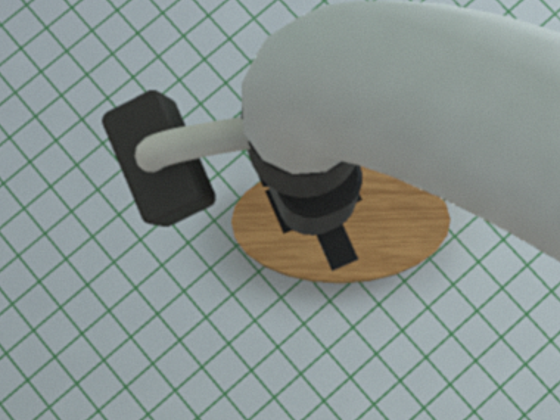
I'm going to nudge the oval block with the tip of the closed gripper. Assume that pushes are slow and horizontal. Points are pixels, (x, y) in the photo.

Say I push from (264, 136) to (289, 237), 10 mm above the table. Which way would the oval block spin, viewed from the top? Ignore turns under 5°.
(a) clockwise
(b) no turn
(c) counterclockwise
c
